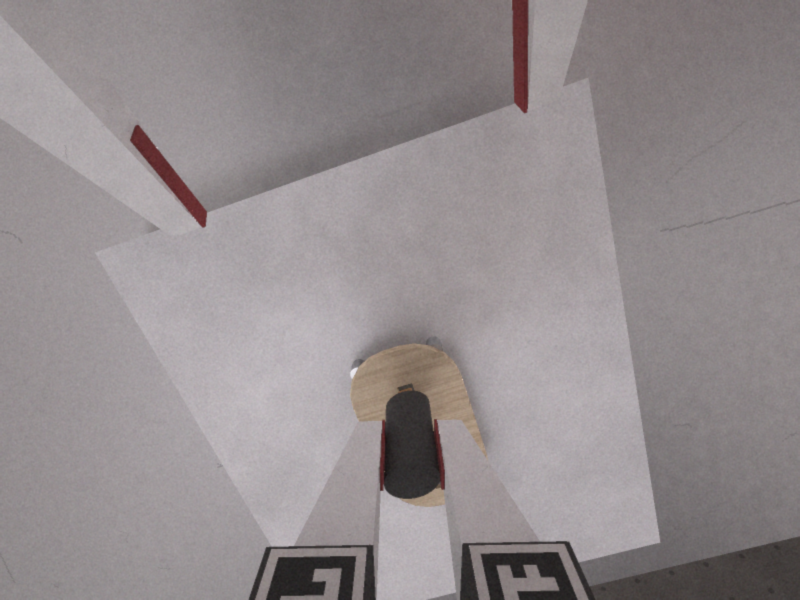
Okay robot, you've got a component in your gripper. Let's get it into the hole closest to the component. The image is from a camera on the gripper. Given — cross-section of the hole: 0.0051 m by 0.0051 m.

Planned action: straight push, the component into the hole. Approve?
Yes. It's lined up and straight, so guide it straight in.
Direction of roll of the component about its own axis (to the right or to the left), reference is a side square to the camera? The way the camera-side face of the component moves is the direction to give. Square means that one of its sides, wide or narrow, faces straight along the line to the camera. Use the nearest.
Left
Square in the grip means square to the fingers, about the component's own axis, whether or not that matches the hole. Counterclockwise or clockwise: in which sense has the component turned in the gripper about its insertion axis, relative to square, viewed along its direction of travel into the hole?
Counterclockwise
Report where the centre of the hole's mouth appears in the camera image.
(406,391)
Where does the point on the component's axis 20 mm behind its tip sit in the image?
(409,432)
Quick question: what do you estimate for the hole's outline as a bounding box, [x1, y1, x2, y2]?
[396, 383, 416, 400]
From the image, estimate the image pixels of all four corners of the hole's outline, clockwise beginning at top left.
(396,387), (411,383), (416,396), (401,400)
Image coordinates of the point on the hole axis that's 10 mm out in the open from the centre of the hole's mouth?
(407,410)
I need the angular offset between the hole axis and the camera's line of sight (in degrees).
33
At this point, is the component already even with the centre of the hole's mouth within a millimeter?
Yes
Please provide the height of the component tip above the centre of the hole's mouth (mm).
0.2
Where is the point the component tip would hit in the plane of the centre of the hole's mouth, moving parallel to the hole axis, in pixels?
(406,391)
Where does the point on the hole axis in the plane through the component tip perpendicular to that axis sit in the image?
(406,392)
